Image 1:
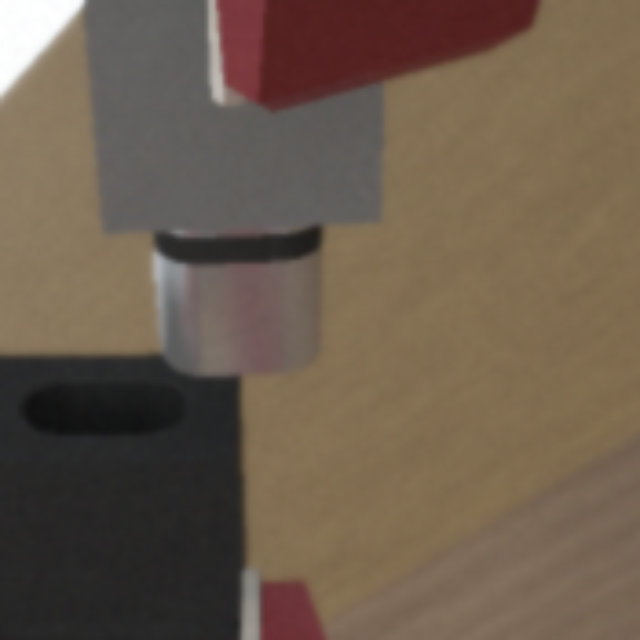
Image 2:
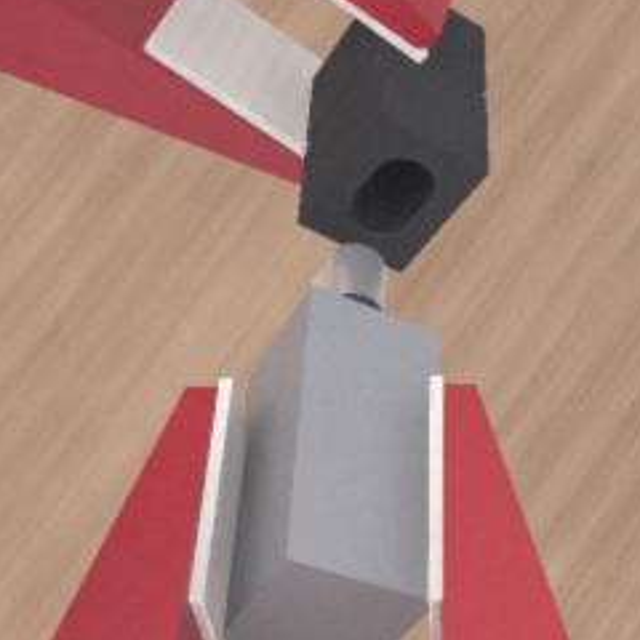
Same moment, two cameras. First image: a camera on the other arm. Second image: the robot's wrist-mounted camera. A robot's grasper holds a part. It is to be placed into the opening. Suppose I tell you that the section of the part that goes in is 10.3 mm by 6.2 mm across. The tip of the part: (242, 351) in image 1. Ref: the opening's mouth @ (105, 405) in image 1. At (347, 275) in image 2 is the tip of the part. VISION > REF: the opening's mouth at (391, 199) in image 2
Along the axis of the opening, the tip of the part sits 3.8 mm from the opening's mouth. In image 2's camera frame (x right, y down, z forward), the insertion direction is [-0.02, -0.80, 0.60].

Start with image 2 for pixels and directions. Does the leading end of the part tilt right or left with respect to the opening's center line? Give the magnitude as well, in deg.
0.0°
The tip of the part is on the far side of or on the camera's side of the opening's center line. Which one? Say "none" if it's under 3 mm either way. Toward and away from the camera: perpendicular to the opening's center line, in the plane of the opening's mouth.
Far side
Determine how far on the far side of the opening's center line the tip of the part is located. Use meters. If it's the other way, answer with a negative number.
0.0080
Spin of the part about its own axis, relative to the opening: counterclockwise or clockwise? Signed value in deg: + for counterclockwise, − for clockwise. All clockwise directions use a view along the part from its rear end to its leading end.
4.1
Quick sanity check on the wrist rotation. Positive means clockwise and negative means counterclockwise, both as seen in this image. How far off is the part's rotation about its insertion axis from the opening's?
-4.1°
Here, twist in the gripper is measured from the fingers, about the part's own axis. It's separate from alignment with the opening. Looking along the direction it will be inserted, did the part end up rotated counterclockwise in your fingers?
No
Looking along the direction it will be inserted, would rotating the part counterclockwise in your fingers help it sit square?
Yes
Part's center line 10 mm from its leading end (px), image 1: (237, 203)
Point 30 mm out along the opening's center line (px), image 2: (383, 417)
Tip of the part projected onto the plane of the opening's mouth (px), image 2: (349, 251)
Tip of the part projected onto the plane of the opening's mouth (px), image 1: (243, 402)
